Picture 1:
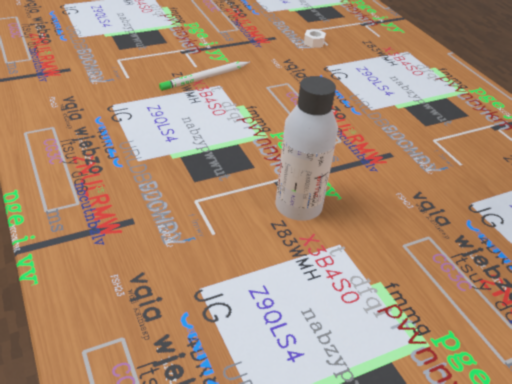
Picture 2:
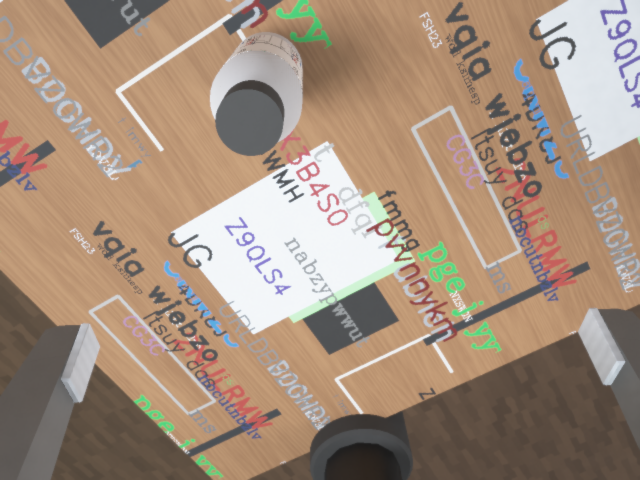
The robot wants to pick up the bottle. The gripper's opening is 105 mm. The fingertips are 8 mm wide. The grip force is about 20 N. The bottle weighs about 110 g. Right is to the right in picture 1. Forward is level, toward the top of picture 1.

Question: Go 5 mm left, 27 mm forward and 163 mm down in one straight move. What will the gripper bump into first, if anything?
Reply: Nothing
